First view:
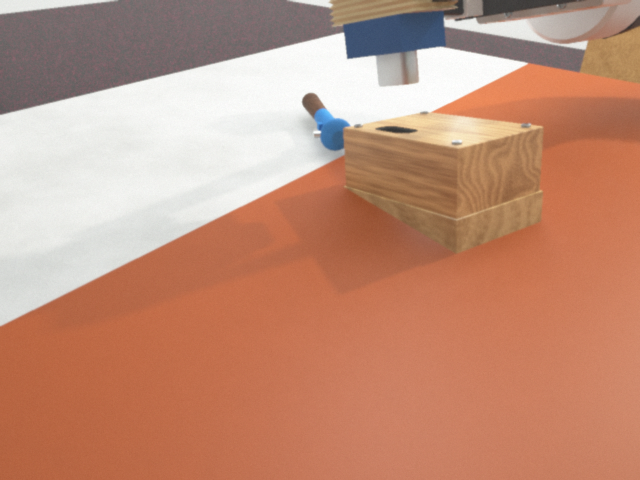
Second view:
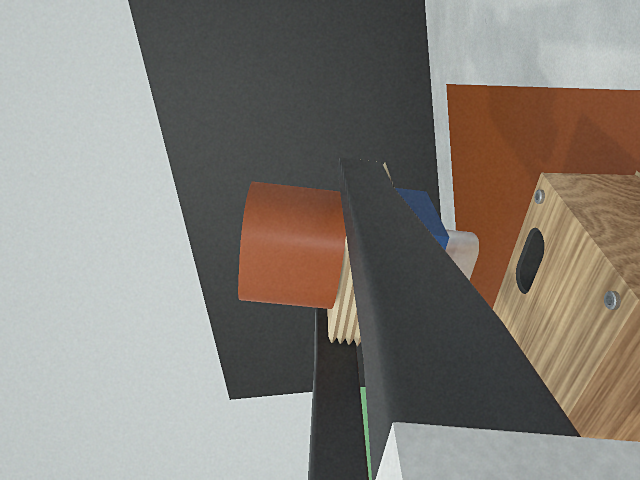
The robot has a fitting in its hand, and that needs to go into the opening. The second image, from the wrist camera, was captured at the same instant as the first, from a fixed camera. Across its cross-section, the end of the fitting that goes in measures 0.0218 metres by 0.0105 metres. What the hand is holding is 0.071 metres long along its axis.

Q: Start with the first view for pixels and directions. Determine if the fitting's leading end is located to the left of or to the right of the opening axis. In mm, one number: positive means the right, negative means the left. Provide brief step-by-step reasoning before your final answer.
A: Tip at [398, 85], opening at [396, 129]
Gap along the axis ≈ 20.8 mm
Pushed straight in, it lands at [399, 128]
Its miss has a component of 3.4 px to the right
Scale that way ≈ 2.09 px/mm
Offset = 3.4 / 2.09 = 1.6 mm
Answer: 1.6
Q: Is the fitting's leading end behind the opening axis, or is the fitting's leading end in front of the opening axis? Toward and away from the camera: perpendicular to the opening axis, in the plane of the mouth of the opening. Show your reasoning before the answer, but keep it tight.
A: The first view: tip at [398, 85], opening at [396, 129]
The second view: tip at [467, 264], opening at [529, 261]
Let g be the gap along the axis, d the offset away from the first view's camera, and s the offset to the right in the first view
s ≈ 1.6 mm
In the first view it looks 20.7 mm out along the axis: 0.98 g + 0.19 d = 20.7
In the second view it looks 18.2 mm out along the axis: 0.91 g - 0.42 d - 0.06 s = 18.2
Solving: g = 20.8 mm, d = 1.6 mm
Answer: Behind
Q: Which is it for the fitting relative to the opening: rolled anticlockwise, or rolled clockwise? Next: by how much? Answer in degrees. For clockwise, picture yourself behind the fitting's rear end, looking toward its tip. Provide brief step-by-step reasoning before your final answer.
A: Across its tip, its midline runs from [382, 86] to [415, 83]
Matched to the opening, that would run from [384, 85] to [413, 84]
So it's rolled about 7° anticlockwise
Answer: 7° anticlockwise
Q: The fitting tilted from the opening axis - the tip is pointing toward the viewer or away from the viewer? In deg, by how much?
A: 4° toward
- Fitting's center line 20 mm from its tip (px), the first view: [394, 40]
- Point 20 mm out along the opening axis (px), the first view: [395, 87]
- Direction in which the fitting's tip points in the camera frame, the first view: [0.13, 0.95, 0.28]
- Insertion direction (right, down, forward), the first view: [0.06, 0.93, 0.35]
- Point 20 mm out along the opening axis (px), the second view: [468, 259]
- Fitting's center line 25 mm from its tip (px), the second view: [391, 256]
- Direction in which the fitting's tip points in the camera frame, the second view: [0.99, 0.11, 0.07]
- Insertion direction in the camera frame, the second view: [1.00, 0.02, 0.02]
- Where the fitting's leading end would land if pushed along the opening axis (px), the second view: [531, 265]
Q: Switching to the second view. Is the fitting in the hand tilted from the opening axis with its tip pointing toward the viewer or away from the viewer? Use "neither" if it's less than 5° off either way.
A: neither
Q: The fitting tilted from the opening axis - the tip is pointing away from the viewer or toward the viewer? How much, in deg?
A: 3° away
